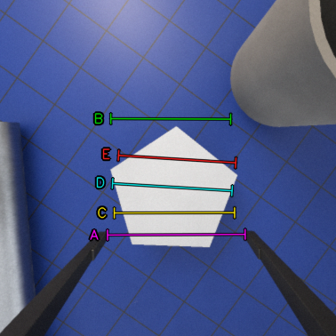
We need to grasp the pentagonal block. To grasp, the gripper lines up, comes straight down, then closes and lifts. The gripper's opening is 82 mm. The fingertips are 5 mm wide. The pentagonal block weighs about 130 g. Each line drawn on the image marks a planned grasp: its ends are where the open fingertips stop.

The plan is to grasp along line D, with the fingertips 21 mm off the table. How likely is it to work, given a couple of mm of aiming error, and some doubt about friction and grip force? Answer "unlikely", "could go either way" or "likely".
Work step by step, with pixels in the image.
Open fingertips: (112, 183) and (232, 190)
Way in: clear.
The fingers overlap it by 16 mm from their tips.
Width at the pads: 70 mm
Once gripped, the pads press on it about 20° from head-on.
Weight: about 130 g
Center of mass: (173, 185), 1 mm horizontally from the middle of where it's gripped
The pads can hold that.
Answer: likely
